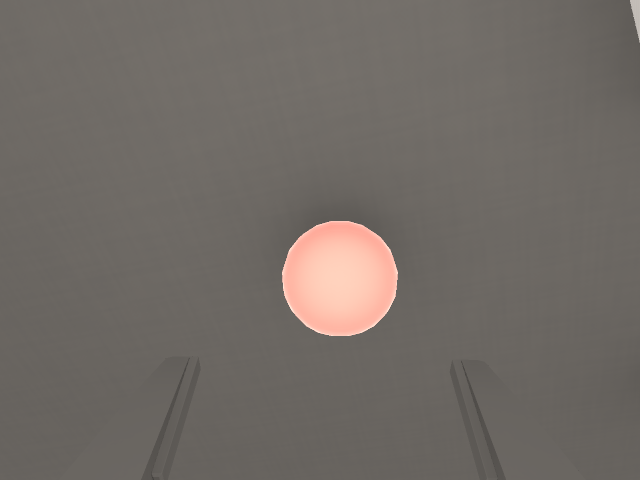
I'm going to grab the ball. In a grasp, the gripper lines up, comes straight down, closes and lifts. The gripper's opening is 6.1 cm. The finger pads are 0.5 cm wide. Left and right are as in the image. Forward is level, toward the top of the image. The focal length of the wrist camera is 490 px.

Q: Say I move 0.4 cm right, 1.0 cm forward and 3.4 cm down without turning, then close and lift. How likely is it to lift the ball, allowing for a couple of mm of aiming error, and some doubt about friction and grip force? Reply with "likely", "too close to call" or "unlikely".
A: too close to call
